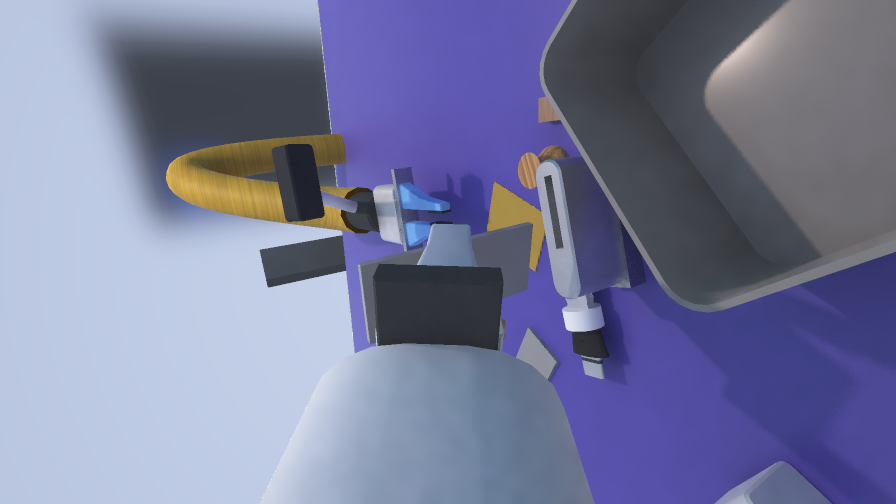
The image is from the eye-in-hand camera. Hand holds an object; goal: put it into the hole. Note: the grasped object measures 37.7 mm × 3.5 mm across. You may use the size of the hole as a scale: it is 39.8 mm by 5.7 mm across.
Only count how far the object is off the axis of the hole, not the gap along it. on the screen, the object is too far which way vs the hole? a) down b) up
a
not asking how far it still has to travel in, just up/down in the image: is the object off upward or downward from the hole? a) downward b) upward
a
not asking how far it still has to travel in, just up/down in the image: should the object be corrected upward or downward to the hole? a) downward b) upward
b
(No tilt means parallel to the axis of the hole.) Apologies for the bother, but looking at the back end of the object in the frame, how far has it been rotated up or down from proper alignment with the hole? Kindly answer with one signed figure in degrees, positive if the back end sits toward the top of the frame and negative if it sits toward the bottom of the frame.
-1.7°
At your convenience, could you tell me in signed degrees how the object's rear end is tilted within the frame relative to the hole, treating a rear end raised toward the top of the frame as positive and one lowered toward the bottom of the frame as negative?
-1.7°
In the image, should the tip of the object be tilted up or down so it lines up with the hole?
down
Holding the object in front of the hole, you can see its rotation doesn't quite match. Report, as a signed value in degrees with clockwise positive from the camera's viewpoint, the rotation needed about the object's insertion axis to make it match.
-23.2 degrees
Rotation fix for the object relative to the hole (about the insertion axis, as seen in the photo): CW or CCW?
CCW
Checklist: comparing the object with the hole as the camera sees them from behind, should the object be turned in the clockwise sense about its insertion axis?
No
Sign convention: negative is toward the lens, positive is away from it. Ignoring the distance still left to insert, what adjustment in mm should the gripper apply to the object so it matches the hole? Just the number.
-2
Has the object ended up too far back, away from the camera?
Yes
